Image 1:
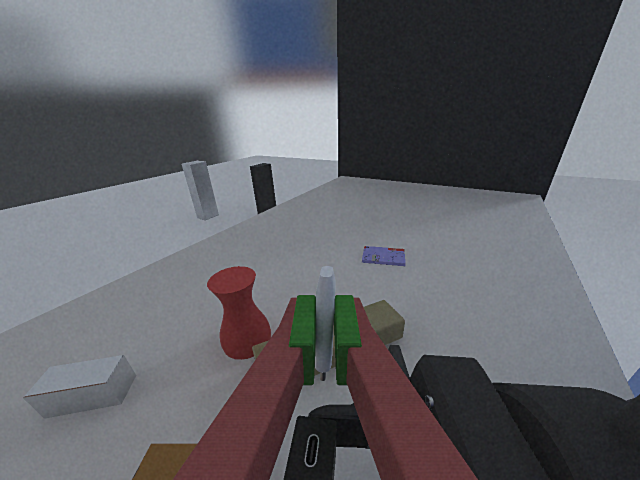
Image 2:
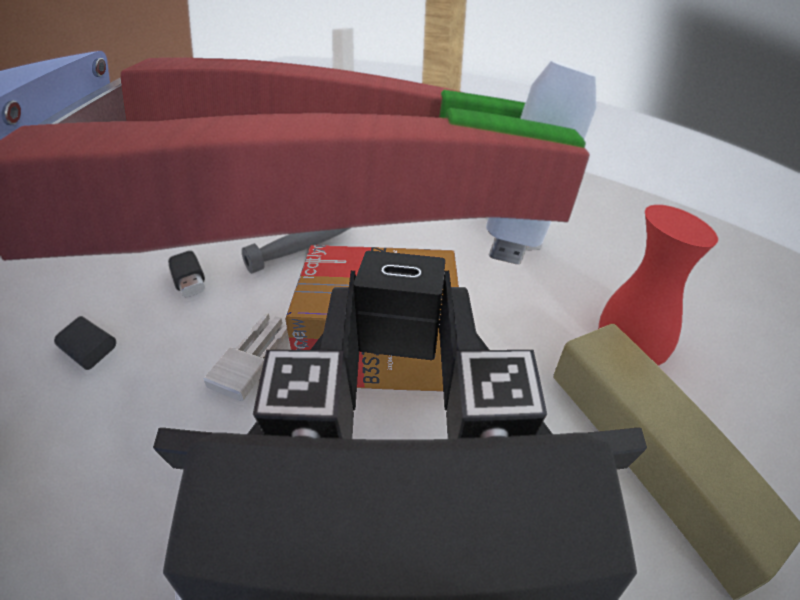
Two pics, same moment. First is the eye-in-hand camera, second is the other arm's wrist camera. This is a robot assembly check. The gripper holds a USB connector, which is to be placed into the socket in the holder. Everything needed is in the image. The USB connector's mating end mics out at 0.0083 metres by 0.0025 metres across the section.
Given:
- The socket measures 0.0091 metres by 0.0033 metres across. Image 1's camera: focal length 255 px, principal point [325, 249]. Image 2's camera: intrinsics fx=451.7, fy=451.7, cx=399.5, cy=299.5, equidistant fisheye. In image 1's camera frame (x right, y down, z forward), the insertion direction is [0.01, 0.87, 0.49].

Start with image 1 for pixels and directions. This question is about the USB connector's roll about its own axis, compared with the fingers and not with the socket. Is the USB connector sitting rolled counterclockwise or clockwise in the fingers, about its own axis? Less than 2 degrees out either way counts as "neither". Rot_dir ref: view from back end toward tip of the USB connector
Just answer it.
clockwise
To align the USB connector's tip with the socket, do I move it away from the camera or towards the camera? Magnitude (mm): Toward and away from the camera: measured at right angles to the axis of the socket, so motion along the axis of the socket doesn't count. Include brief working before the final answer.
Image 1: tip at [323, 373], socket at [312, 449]
Image 2: tip at [504, 259], socket at [401, 270]
Let g be the gap along the axis, d the offset away from image 1's camera, and s the offset to the right in image 1
s ≈ 5.6 mm
In image 1 it looks 24.8 mm out along the axis: 0.39 g + 0.92 d - 0.06 s = 24.8
In image 2 it looks 3.5 mm out along the axis: 0.81 g + 0.04 d - 0.59 s = 3.5
Solving: g = 7.2 mm, d = 24.3 mm
Answer: 24.3 mm towards
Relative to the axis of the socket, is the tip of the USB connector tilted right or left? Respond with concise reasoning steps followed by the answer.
Tip at [323, 373]
30 mm back along its center line: [325, 312]
If it were straight, that would be at [322, 321]
The difference has a component of 3.8 px right
At about 2.67 px/mm, that's 3.8 / 2.67 = 1.4 mm
Its back end leans asin(1.4 / 30) = 3° that way, so its tip points left
Answer: left
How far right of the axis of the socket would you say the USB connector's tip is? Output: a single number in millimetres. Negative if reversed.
5.6
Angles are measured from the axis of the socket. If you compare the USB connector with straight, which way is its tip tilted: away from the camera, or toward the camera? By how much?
Toward the camera, 9 degrees
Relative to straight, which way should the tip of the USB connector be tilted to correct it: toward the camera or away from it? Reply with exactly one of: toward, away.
away
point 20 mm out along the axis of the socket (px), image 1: [309, 418]
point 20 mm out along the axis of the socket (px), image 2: [403, 199]
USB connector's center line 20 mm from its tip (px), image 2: [532, 187]
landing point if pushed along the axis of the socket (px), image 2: [500, 283]
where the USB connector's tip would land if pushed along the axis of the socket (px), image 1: [323, 383]
